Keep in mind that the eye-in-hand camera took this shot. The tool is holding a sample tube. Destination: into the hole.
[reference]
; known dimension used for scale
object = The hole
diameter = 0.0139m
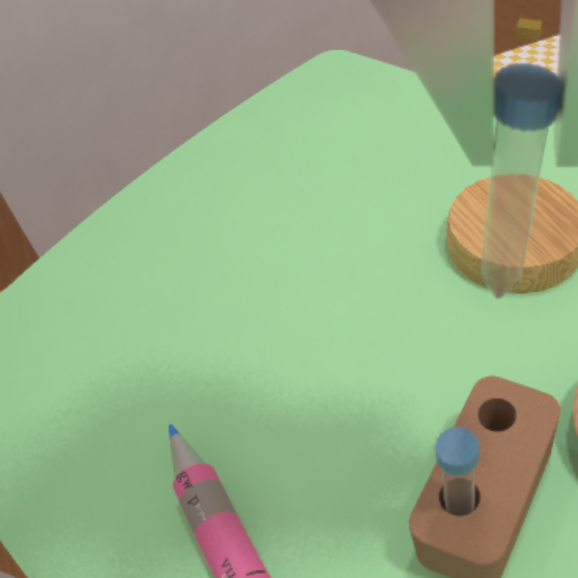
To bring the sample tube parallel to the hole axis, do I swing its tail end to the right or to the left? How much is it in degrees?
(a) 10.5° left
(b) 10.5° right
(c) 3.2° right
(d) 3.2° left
d
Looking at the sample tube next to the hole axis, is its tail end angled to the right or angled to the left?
Right
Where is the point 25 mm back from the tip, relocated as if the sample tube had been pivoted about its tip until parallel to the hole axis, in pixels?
(501,223)
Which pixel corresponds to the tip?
(498,294)
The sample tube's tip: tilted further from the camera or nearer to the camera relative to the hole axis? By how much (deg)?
4.4° further
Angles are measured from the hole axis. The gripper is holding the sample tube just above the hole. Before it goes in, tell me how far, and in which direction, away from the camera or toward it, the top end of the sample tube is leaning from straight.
4.4 degrees, toward the camera
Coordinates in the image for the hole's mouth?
(497,414)
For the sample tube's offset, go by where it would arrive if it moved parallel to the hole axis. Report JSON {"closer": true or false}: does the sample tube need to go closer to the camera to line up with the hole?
{"closer": false}
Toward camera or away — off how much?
8 mm toward the camera.
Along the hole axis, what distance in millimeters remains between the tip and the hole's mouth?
74 mm
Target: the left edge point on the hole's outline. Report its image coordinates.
(477,413)
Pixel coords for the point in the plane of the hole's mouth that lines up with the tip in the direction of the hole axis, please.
(491,434)
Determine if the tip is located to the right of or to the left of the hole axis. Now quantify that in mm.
2 mm left
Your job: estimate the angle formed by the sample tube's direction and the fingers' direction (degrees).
4.8
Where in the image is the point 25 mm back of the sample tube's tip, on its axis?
(507,229)
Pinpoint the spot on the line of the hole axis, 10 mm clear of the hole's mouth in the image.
(498,400)
